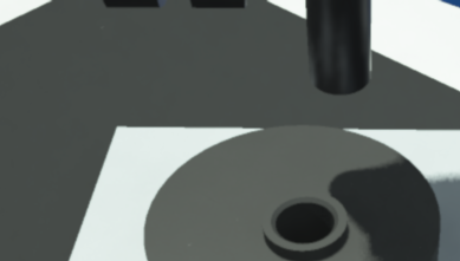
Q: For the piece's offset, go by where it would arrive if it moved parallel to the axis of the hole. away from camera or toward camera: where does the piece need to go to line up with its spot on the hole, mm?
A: toward camera, 21 mm
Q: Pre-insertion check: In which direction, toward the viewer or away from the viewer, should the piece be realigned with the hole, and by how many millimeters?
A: Toward the viewer, 21 mm
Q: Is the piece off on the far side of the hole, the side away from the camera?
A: Yes
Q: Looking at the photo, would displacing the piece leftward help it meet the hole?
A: Yes
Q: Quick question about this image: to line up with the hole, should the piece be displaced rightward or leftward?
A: It should be displaced leftward.
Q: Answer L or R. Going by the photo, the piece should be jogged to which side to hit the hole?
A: L
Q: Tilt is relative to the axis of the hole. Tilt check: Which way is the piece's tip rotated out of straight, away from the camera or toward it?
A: The tip is rotated 5° away from the camera.
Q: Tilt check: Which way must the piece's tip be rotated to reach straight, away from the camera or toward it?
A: The tip must be rotated 5° toward the camera.
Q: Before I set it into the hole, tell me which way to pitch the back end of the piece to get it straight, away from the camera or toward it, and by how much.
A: Away from the camera by 5°
